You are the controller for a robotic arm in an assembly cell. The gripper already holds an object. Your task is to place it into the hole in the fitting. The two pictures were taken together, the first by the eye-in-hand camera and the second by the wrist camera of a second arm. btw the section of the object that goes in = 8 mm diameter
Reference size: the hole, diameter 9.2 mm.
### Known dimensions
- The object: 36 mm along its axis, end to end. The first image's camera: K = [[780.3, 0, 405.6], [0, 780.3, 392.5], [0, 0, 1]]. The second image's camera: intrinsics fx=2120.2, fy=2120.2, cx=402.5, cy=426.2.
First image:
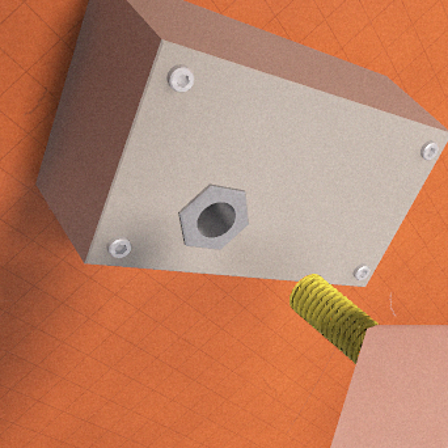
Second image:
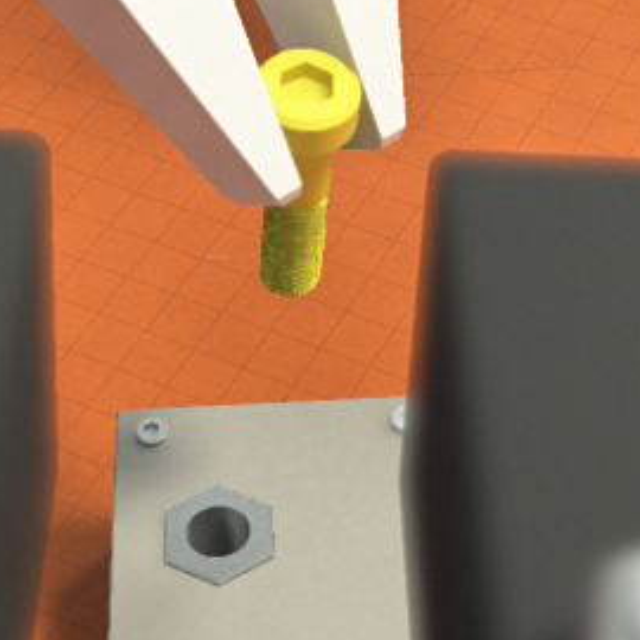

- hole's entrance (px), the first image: [216, 220]
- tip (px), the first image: [305, 291]
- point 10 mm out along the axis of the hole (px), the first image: [237, 246]
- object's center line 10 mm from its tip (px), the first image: [342, 322]
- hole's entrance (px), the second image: [218, 531]
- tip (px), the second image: [289, 274]
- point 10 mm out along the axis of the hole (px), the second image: [213, 487]
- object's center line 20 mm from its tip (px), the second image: [298, 176]
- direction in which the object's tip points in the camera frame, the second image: [-0.10, 0.54, 0.84]
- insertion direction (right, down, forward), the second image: [0.00, 0.64, 0.77]
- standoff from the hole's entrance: 42 mm
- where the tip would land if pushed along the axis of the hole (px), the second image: [302, 478]
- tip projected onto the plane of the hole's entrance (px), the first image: [201, 164]
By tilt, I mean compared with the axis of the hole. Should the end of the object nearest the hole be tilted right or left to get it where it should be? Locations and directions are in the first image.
right
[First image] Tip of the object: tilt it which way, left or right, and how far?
9° to the right
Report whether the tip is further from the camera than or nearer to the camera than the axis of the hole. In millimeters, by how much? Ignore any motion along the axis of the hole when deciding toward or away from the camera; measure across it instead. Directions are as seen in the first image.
nearer, 14 mm
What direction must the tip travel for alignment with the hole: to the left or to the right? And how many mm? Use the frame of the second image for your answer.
left, 13 mm
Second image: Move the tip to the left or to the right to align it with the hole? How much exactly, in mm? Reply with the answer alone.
left, 13 mm
